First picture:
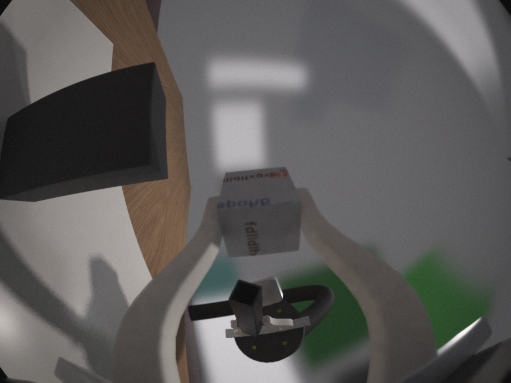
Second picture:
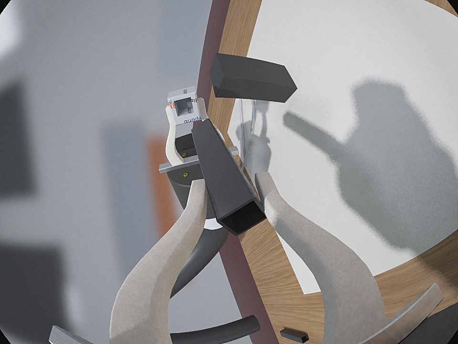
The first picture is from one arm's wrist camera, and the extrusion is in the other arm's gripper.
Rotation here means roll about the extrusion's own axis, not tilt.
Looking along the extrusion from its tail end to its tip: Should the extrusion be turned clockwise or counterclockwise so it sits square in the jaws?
clockwise

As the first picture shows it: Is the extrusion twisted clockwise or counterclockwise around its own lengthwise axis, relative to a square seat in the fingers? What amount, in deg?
clockwise, 24.4 deg
